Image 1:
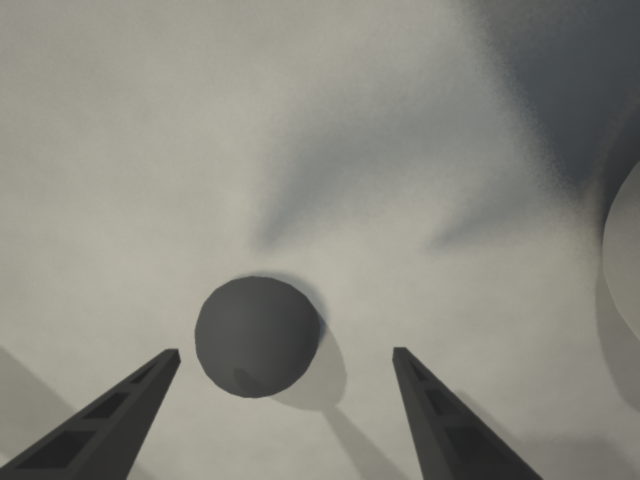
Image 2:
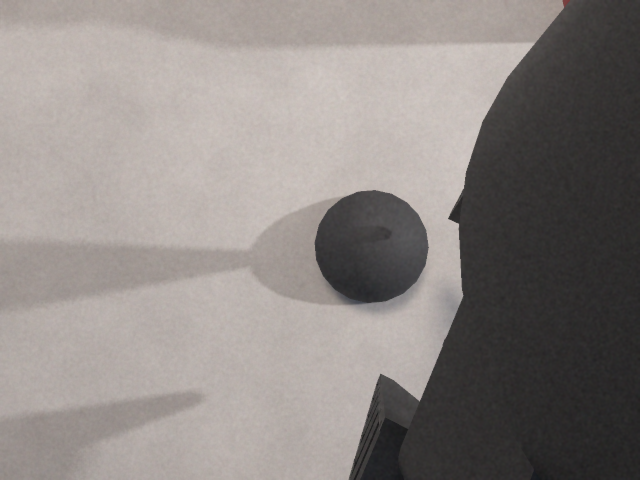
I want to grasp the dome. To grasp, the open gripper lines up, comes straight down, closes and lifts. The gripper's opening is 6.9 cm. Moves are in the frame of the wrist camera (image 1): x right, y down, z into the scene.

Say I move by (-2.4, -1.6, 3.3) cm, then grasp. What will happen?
A finger catches its edge, and pushes it aside.

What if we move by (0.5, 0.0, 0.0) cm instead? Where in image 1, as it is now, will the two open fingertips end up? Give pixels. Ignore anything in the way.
(196, 355) and (408, 353)

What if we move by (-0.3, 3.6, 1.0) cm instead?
(183, 445) and (376, 443)
